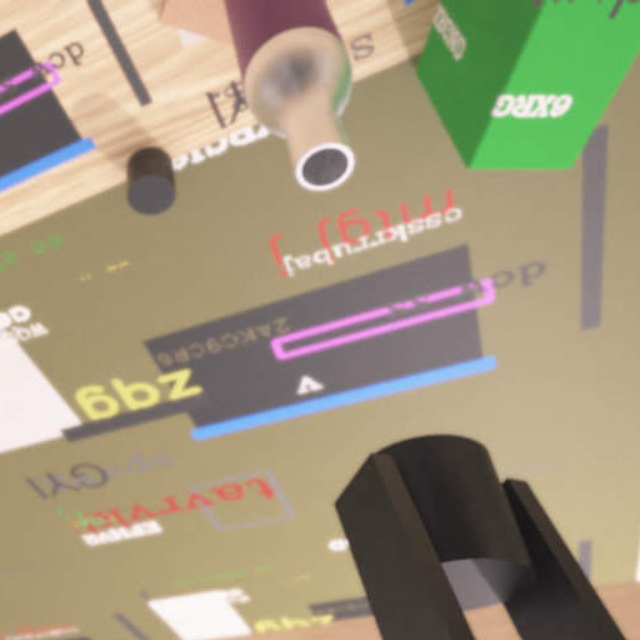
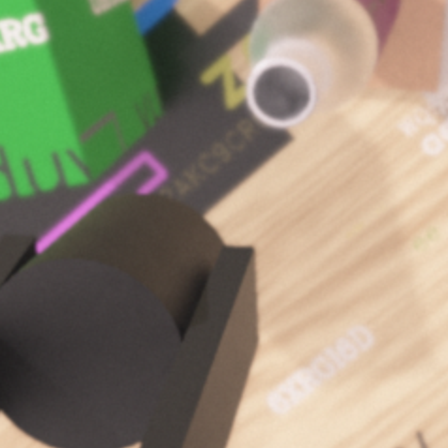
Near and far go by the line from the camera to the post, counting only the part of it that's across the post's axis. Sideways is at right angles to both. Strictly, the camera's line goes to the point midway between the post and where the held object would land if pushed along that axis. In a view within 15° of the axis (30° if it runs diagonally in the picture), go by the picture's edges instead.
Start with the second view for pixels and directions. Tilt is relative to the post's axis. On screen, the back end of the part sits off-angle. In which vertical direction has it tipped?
Up

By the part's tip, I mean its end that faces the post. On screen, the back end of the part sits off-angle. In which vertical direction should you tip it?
Down

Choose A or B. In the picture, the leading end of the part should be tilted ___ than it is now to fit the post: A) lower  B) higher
B
